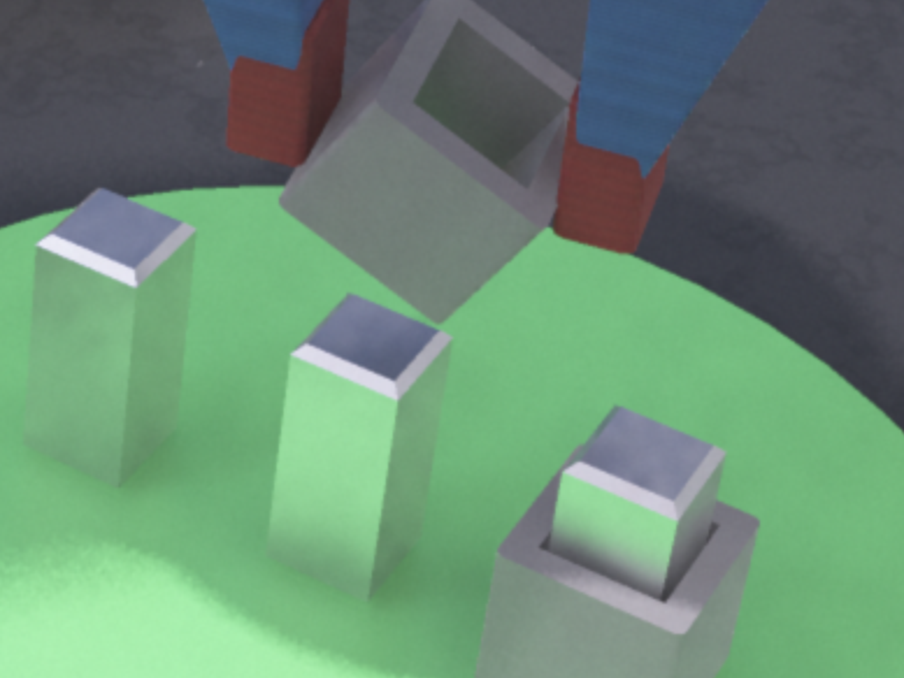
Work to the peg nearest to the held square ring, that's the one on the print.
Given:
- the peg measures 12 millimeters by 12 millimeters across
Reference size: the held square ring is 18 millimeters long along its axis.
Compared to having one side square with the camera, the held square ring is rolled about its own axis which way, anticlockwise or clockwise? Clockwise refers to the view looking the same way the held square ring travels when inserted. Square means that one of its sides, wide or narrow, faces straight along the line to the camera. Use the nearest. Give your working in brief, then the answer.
Across its leading end, its midline runs from (310, 142) to (472, 264)
Square to the camera, that would run from (319, 130) to (463, 276)
So it's rolled about 12° anticlockwise
Answer: Anticlockwise
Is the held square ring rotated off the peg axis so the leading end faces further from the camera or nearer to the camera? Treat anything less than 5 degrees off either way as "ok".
Further
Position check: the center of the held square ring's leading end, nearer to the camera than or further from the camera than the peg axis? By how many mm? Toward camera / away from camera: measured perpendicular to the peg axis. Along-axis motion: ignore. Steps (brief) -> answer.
Leading end at (391, 203), peg at (373, 337)
Gap along the axis ≈ 13.9 mm
Pushed straight on, it lands at (375, 313)
Its miss has a component of 23.5 px further from the camera
Scale that way ≈ 6.23 px/mm
Offset = 23.5 / 6.23 = 3.8 mm
Answer: 3.8 mm further
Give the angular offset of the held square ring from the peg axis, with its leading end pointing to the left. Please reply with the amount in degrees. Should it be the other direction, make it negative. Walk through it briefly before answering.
Leading end at (391, 203)
10 mm back along its center line: (445, 149)
If it were straight, that would be at (403, 120)
The difference has a component of 45.8 px to the right
At about 10.41 px/mm, that's 45.8 / 10.41 = 4.4 mm
Its rear end leans asin(4.4 / 10) = 26° that way, so its leading end points to the left
Answer: 26
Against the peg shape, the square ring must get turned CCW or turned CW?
CW
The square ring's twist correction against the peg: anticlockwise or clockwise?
The twist correction is clockwise.
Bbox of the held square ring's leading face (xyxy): [273, 81, 503, 329]
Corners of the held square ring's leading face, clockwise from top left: (345, 81), (503, 201), (439, 329), (273, 205)
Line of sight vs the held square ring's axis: 47 degrees
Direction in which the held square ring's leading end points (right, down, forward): [-0.49, 0.54, 0.68]
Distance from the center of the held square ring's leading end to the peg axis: 3.8 mm
